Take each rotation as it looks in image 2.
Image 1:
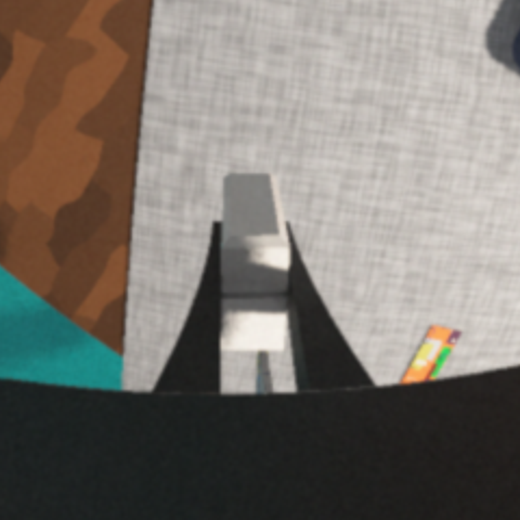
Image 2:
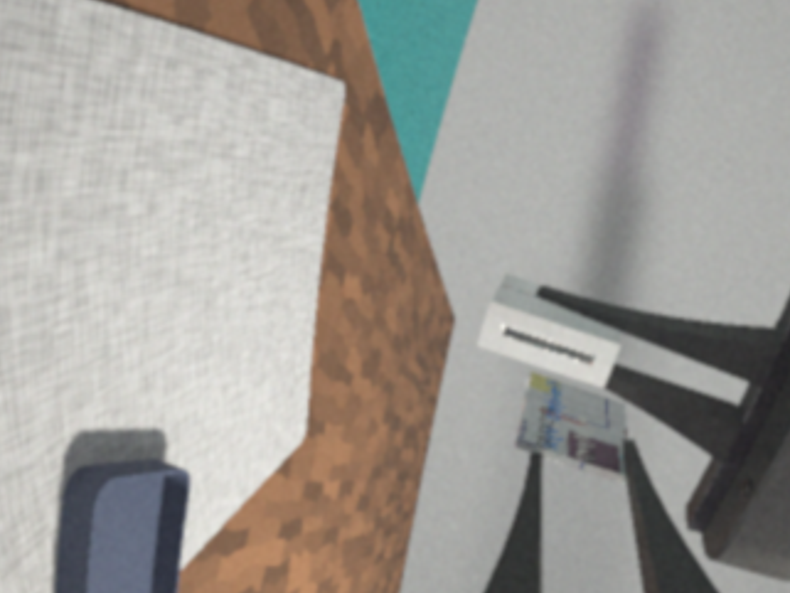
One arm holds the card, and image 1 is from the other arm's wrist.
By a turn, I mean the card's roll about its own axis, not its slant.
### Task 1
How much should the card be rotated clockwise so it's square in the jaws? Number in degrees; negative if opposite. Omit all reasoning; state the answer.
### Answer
-21.5
